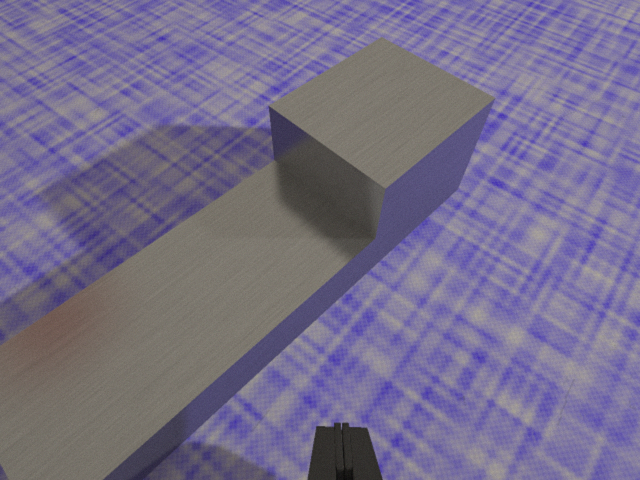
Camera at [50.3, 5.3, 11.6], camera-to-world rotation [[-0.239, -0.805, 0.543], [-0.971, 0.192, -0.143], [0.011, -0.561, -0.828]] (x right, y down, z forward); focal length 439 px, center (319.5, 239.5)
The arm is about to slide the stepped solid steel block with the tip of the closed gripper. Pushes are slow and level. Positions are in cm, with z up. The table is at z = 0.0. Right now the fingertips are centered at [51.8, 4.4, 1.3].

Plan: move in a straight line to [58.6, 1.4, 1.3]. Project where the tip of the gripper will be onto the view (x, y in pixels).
[374, 187]

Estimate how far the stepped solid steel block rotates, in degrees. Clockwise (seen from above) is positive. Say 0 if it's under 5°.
-14
